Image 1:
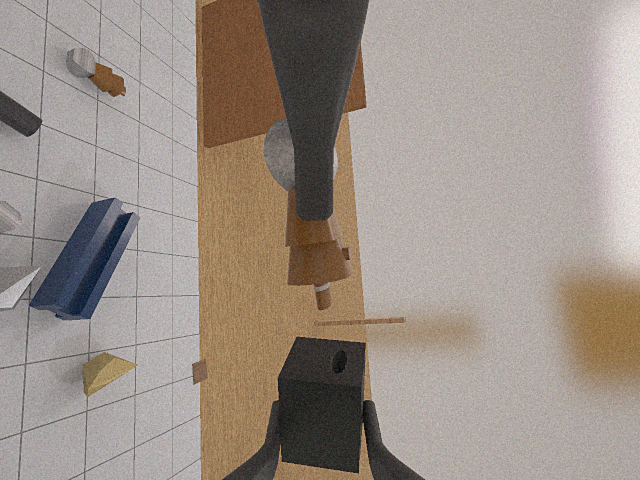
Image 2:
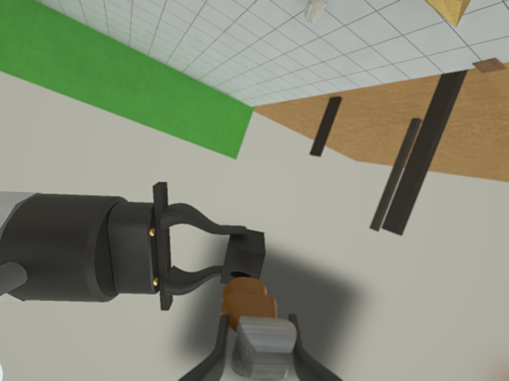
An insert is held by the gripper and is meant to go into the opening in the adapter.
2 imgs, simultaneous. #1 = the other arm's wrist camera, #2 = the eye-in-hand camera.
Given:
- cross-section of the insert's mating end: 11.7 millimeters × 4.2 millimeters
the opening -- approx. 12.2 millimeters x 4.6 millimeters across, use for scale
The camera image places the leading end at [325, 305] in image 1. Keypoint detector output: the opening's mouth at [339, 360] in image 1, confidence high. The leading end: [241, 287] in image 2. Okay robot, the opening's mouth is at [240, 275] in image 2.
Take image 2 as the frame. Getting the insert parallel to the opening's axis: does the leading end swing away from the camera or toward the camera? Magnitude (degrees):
toward, 9°

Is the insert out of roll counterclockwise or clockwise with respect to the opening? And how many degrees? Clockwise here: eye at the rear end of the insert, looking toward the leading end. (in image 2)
clockwise, 1°

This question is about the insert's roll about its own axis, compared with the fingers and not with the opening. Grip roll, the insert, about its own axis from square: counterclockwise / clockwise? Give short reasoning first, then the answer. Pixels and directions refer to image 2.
Across its leading end, its midline runs from [231, 286] to [251, 288]
Square in the fingers, that would run from [231, 289] to [251, 286]
So it's rolled about 13° clockwise
=> clockwise

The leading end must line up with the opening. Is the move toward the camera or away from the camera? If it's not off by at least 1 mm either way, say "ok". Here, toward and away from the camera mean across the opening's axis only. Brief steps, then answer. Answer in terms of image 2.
Image 2: leading end at [241, 287], opening at [240, 275]
Image 1: leading end at [325, 305], opening at [339, 360]
Let g be the gap along the axis, d the offset away from image 2's camera, and s the offset to the right in image 2
s ≈ 1.3 mm
In image 2 it looks 6.1 mm out along the axis: 0.54 g + 0.84 d - 0.01 s = 6.1
In image 1 it looks 15.7 mm out along the axis: 0.82 g + 0.57 s = 15.7
Solving: g = 18.2 mm, d = -4.5 mm
=> away

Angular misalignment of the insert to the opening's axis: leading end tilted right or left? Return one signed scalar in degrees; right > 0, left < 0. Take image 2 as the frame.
-12

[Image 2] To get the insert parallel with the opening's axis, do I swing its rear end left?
yes

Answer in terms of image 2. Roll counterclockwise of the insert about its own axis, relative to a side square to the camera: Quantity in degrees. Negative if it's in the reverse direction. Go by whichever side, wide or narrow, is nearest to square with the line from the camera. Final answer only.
-31

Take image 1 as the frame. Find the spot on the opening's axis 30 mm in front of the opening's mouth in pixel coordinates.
[340, 270]

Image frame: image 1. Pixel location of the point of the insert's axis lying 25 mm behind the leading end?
[313, 223]

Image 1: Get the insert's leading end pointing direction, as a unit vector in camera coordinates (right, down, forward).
[0.14, 0.99, 0.06]

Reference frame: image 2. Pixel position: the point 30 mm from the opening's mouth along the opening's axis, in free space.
[236, 310]

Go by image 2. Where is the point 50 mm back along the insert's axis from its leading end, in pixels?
[267, 355]

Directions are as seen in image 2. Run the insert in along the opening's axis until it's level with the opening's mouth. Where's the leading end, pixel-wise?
[243, 269]

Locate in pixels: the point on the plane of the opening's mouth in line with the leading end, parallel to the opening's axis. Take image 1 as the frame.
[325, 357]

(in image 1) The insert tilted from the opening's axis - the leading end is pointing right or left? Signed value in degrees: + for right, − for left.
+8

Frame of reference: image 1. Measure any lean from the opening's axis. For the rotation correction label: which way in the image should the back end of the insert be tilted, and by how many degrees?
Right, 8°

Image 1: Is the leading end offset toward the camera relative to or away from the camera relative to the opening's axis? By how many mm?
away, 1.5 mm

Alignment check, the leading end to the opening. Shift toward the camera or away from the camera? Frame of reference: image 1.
toward
